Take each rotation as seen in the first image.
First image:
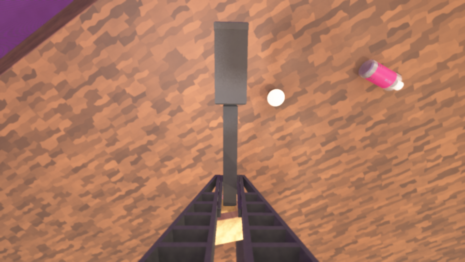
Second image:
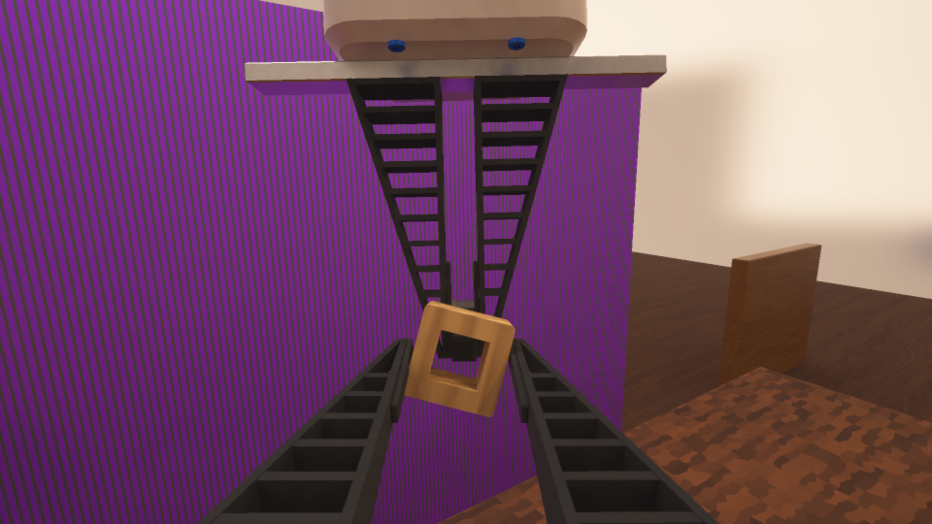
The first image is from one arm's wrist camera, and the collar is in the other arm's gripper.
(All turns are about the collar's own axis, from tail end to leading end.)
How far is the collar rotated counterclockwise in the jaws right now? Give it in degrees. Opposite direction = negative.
14

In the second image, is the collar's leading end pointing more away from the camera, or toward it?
Away
